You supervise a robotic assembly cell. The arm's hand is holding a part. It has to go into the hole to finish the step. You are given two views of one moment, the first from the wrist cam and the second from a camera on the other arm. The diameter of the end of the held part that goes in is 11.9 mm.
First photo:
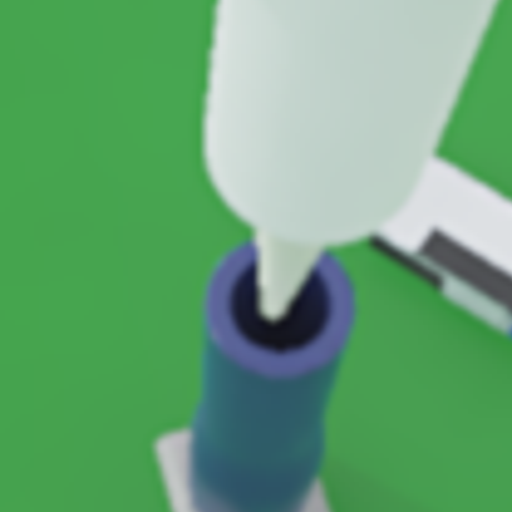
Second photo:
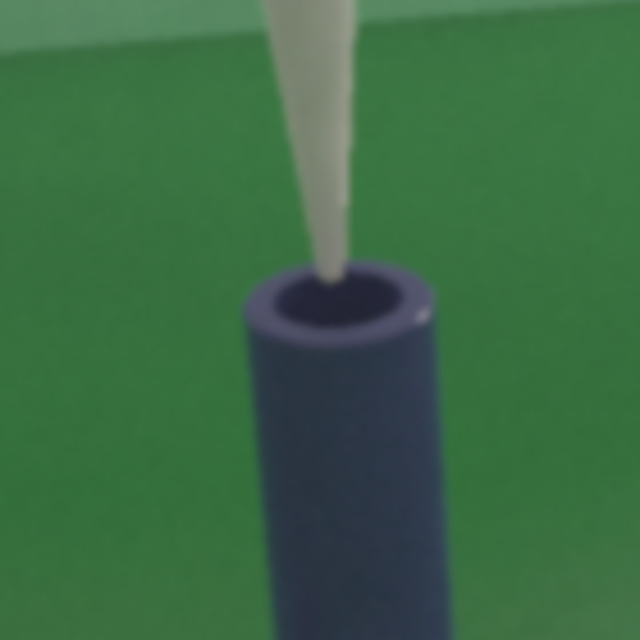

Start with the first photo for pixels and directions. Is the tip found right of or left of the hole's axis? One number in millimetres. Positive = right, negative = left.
-1
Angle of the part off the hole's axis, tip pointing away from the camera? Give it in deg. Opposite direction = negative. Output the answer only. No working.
-1
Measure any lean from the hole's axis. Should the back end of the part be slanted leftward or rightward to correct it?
It should be slanted leftward.
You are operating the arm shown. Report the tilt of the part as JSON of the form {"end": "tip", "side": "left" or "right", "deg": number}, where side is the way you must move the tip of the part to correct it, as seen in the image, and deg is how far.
{"end": "tip", "side": "right", "deg": 2}
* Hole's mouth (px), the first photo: [280, 303]
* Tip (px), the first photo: [273, 307]
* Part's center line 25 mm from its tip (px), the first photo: [293, 227]
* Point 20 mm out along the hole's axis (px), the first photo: [290, 244]
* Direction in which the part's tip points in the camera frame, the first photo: [-0.02, 0.26, 0.96]
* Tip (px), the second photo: [331, 274]
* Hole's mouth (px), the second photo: [338, 299]
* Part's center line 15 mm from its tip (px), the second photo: [319, 135]
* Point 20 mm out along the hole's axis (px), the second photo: [323, 109]
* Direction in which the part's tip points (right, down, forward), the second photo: [0.10, 0.91, 0.40]
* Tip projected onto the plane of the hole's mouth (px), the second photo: [332, 292]
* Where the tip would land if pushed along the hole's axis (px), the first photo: [272, 312]
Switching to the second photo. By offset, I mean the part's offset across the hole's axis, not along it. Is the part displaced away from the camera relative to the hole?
Yes
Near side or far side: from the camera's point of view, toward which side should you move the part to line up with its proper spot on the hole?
Near side
